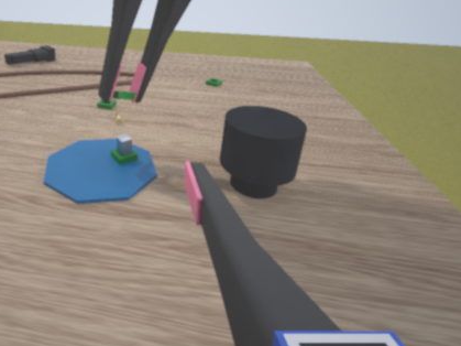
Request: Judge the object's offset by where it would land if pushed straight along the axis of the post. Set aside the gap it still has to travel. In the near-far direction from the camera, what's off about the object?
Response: It's too far from the camera.
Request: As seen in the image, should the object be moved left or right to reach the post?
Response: Right
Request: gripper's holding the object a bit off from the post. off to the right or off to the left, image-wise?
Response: to the left
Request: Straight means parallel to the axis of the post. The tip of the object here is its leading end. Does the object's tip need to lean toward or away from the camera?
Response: It needs to lean away from the camera.
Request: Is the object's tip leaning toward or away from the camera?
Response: It's leaning toward the camera.
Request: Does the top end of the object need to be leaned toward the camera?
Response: Yes
